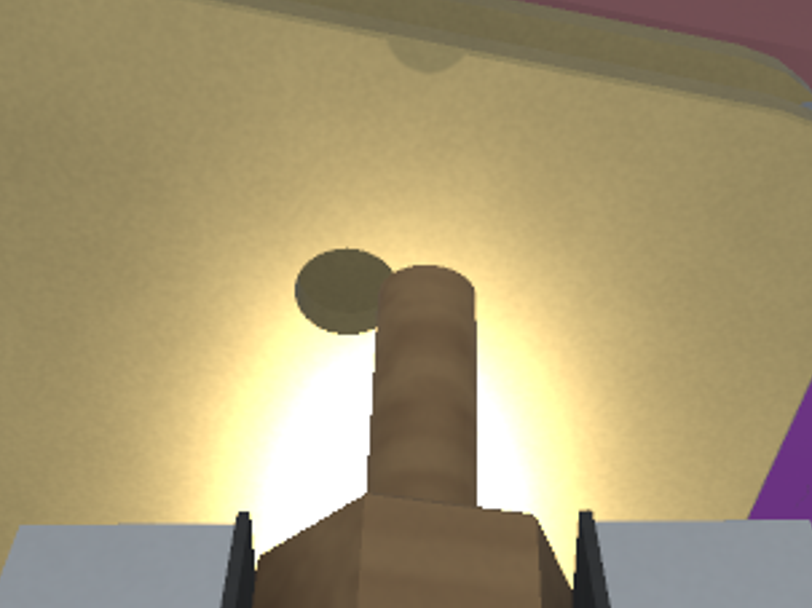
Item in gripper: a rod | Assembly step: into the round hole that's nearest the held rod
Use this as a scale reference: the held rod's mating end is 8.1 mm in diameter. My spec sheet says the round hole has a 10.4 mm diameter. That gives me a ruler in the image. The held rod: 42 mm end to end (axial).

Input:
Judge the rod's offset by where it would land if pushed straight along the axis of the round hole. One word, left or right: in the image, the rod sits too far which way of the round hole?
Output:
right
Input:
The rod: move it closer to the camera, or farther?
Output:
Farther
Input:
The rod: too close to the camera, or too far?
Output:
Too close
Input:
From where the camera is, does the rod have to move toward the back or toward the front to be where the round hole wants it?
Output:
back
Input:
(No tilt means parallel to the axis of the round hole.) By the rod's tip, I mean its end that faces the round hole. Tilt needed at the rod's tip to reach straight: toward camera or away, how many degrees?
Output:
Away, 15°
